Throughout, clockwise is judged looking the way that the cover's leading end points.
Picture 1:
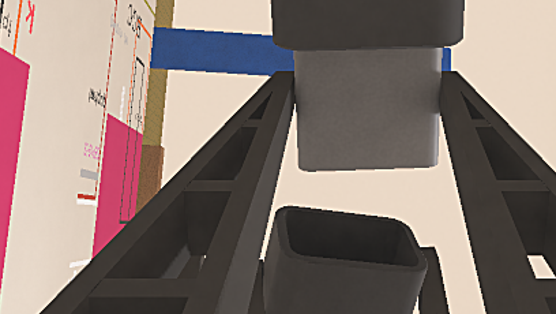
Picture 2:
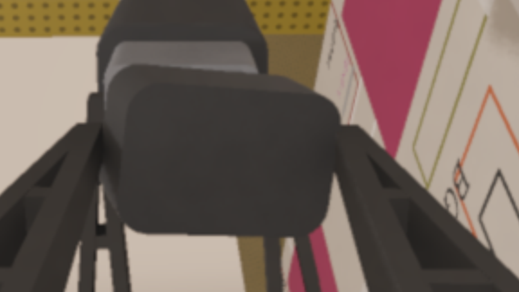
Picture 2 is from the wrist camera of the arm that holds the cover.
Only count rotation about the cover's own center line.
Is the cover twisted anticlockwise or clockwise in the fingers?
Clockwise
